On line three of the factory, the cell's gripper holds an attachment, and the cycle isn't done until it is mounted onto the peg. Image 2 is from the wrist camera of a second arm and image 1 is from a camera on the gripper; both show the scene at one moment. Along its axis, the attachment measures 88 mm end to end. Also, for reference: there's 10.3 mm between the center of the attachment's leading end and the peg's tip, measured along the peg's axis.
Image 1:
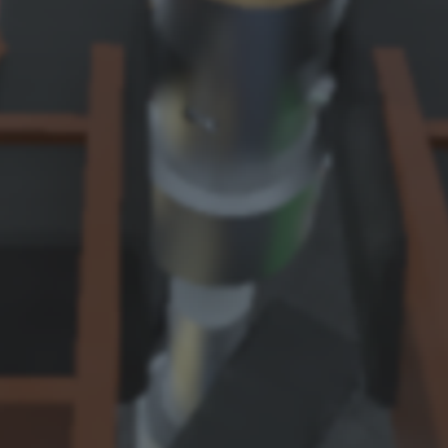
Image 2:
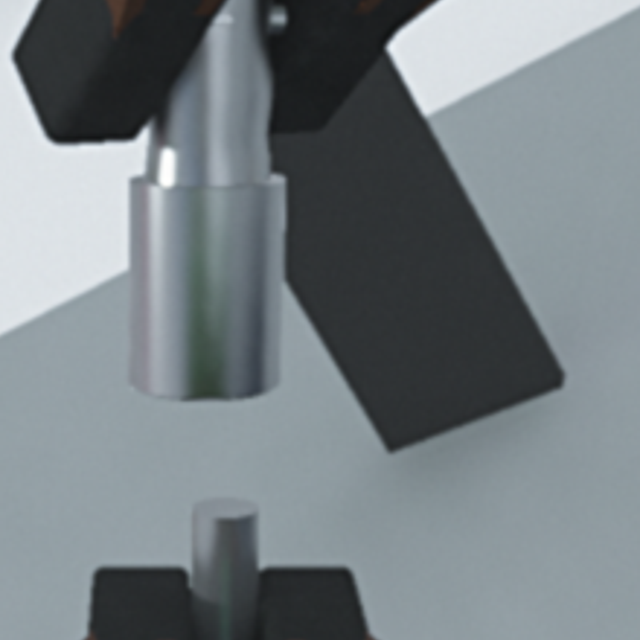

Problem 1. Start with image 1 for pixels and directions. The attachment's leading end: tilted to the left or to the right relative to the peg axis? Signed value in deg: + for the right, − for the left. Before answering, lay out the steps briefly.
Leading end at (220, 197)
30 mm back along its center line: (240, 44)
If it were straight, that would be at (237, 39)
The difference has a component of 3.1 px to the right
At about 17.08 px/mm, that's 3.1 / 17.08 = 0.2 mm
Its rear end leans asin(0.2 / 30) = 0° that way
So: 0

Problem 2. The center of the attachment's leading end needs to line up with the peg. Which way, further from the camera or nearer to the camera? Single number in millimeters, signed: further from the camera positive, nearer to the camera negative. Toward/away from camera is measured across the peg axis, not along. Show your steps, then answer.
Image 1: leading end at (220, 197), peg at (211, 287)
Image 2: leading end at (204, 384), peg at (225, 507)
Let g be the gap along the axis, d the offset away from image 1's camera, and s the offset to the right in image 1
s ≈ -0.1 mm
In image 1 it looks 6.3 mm out along the axis: 0.27 g + 0.96 d = 6.3
In image 2 it looks 10.8 mm out along the axis: 0.95 g + 0.26 d + 0.15 s = 10.8
Solving: g = 10.4 mm, d = 3.6 mm
So: -3.6
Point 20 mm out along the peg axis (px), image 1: (221, 204)
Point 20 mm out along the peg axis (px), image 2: (226, 279)
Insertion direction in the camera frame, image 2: [0.01, 0.94, 0.34]
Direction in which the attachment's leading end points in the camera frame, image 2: [0.00, 0.94, 0.34]
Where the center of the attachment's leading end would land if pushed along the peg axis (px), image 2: (203, 497)
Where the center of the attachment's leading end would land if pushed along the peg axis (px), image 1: (215, 240)
